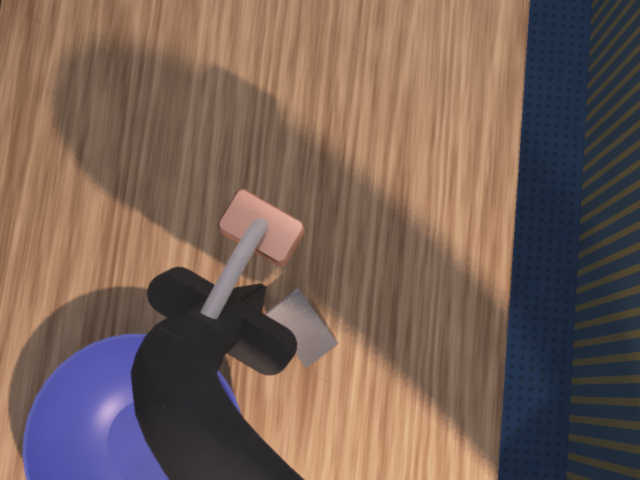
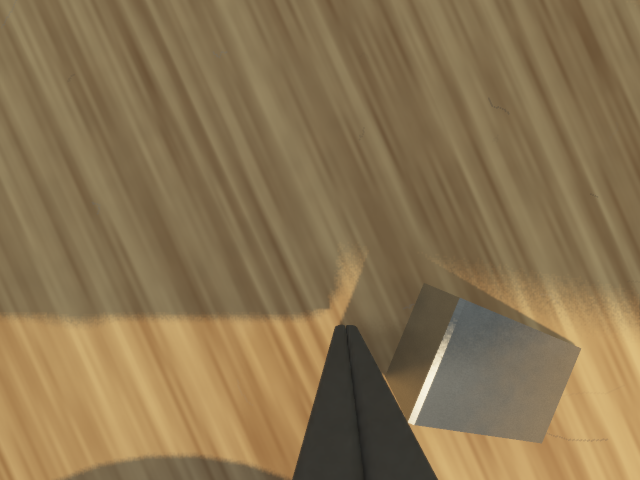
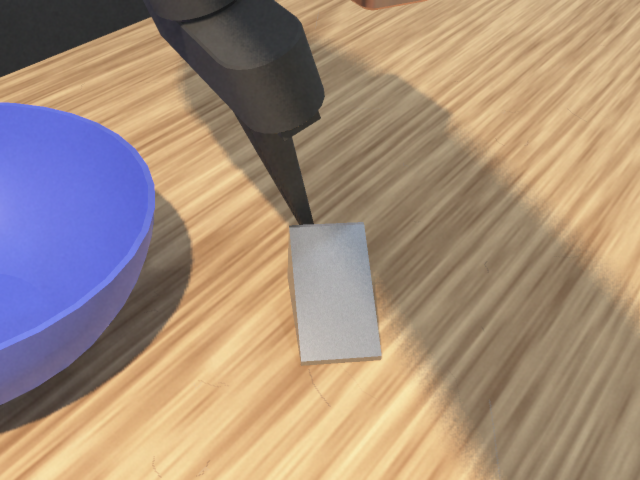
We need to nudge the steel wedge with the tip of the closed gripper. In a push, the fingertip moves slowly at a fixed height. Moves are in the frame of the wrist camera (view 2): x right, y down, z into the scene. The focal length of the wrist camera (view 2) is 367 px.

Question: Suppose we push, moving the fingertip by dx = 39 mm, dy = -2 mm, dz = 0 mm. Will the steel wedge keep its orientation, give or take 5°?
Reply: No.
